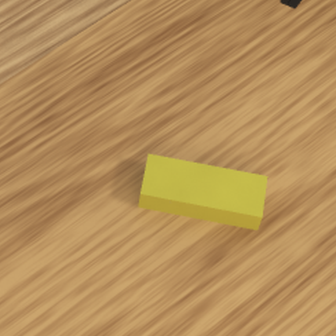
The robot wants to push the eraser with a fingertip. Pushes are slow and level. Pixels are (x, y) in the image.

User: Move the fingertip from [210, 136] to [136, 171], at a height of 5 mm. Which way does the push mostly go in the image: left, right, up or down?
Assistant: left

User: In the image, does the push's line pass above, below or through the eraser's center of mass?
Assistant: Above it

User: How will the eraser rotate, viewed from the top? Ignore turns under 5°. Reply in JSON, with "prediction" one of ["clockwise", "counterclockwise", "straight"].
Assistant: {"prediction": "counterclockwise"}
